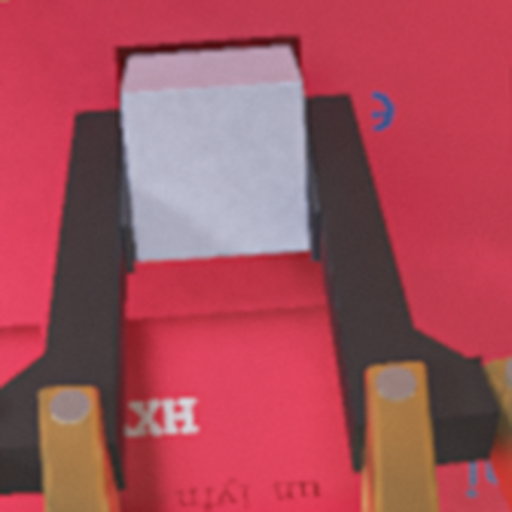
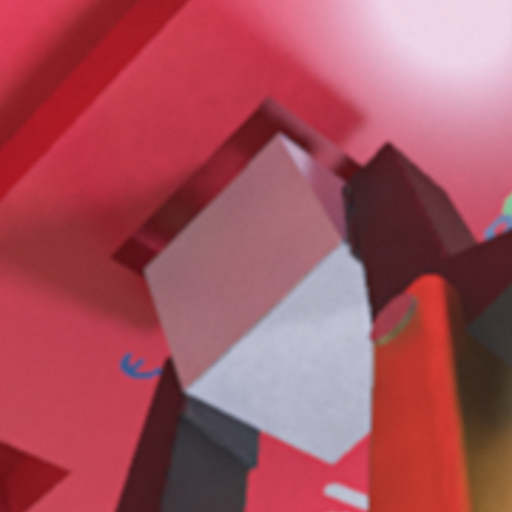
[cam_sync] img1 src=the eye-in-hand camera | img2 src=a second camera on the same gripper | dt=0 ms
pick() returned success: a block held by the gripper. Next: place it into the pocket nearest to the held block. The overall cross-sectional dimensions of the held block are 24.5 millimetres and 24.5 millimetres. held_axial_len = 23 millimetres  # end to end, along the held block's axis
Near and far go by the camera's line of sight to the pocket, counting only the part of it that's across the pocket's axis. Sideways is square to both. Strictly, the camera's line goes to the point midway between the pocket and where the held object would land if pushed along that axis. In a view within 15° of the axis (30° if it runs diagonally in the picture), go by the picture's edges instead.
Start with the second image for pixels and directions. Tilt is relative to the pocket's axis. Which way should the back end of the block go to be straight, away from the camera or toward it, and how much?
Away from the camera, 2 degrees.
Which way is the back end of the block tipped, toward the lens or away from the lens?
Toward the lens
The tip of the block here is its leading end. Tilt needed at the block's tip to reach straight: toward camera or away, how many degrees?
Toward, 2°
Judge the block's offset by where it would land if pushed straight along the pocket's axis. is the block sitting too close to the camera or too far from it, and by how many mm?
too far from the camera, 1.1 mm
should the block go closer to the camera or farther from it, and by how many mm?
closer to the camera, 1.1 mm
